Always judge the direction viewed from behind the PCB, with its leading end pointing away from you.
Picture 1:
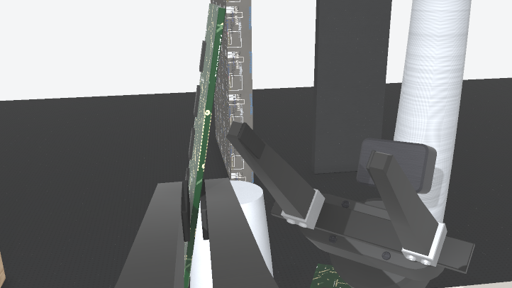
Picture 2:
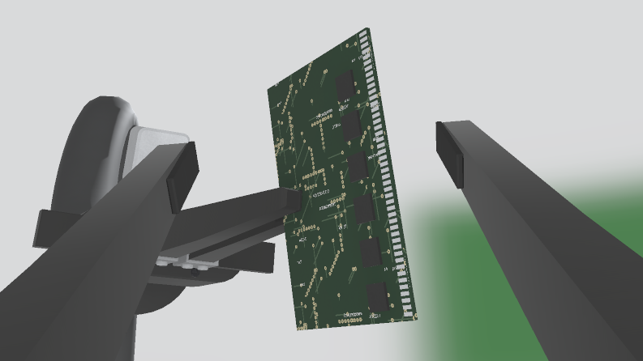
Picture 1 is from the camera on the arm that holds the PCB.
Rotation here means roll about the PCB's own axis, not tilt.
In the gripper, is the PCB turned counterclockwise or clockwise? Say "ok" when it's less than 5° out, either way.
clockwise

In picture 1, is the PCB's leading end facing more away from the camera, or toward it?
away
